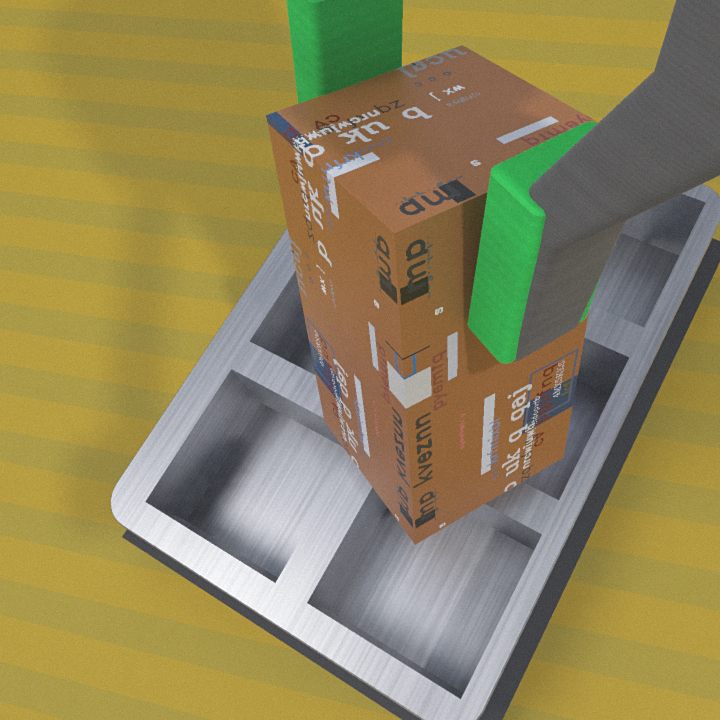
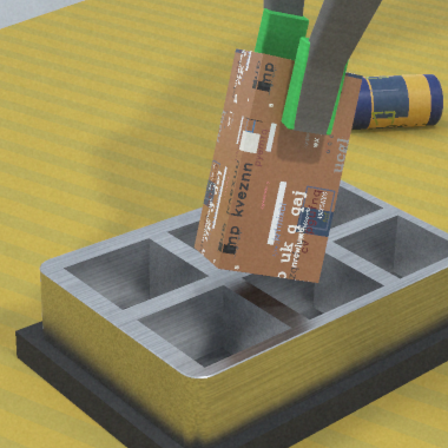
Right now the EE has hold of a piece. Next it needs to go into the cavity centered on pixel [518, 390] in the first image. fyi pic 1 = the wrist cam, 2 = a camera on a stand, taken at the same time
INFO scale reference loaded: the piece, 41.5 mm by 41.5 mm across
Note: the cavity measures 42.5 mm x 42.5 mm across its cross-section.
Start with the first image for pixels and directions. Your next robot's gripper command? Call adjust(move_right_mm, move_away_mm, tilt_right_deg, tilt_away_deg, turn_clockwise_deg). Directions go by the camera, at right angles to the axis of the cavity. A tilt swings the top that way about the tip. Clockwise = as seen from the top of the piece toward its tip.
adjust(20.0, 16.3, -2, -22, -26)
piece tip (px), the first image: [439, 439]
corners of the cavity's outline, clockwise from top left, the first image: [482, 292], [629, 357], [558, 500], [408, 423]
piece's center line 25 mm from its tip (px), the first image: [438, 369]
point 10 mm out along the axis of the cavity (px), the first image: [520, 377]
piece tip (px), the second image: [254, 264]
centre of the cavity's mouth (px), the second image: [313, 281]
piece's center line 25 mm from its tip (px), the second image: [267, 205]
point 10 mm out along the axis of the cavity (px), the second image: [314, 261]
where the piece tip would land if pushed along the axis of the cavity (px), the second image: [254, 290]
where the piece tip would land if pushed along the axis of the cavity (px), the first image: [442, 451]
